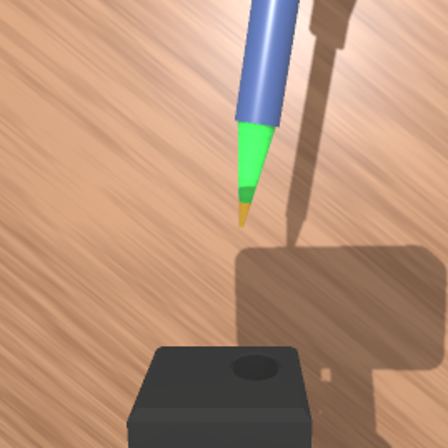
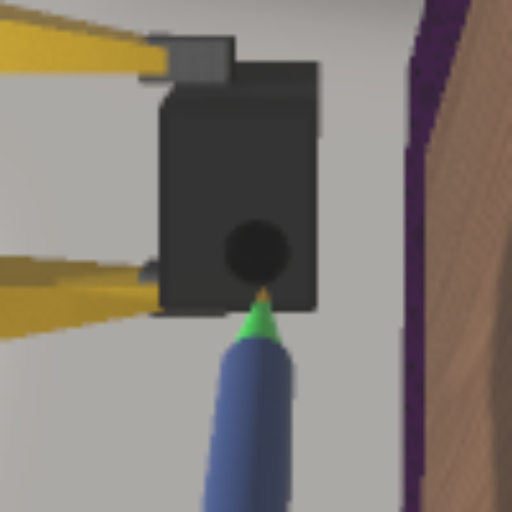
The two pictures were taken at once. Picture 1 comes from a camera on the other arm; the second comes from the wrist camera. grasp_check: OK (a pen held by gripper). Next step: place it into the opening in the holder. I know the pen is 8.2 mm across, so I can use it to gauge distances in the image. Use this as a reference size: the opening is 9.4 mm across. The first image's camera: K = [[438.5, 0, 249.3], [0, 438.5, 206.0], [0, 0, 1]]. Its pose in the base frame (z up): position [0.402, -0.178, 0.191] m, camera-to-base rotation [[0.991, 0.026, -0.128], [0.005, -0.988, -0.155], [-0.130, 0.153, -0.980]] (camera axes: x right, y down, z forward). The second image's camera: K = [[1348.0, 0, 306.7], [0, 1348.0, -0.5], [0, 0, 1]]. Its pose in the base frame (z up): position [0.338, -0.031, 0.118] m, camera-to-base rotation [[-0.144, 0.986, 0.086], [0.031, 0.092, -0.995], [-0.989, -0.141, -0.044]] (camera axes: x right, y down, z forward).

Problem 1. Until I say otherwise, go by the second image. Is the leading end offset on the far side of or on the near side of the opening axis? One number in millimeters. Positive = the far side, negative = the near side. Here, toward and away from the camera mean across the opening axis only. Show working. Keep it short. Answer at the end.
The second image: leading end at (262, 292), opening at (256, 253)
The first image: leading end at (241, 226), opening at (255, 365)
Let g be the gap along the axis, d the offset away from the second image's camera, and s the offset to the right in the second image
s ≈ 1.6 mm
In the second image it looks 4.6 mm out along the axis: 0.27 g + 0.96 d - 0.01 s = 4.6
In the first image it looks 24.5 mm out along the axis: 0.86 g - 0.07 d + 0.51 s = 24.5
Solving: g = 27.3 mm, d = -2.9 mm
=> -2.9
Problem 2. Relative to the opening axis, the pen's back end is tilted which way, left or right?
right
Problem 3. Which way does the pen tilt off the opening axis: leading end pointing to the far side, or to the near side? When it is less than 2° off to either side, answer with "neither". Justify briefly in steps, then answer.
If it were straight, the pen would be seen about 17° from end-on
It's seen about 26° from end-on
Its back end leans 26 - 17 = 9° to the far side, so its leading end points to the near side
=> near side
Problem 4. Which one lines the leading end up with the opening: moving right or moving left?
left
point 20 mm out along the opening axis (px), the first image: (255, 268)
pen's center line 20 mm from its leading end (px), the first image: (257, 119)
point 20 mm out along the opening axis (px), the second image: (249, 295)
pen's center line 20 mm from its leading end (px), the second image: (256, 372)
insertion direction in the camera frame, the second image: [0.01, -0.09, 1.00]
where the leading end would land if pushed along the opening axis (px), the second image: (271, 234)
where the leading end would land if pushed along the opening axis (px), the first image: (241, 359)
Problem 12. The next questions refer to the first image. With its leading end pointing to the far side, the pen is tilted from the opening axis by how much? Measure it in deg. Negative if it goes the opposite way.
0
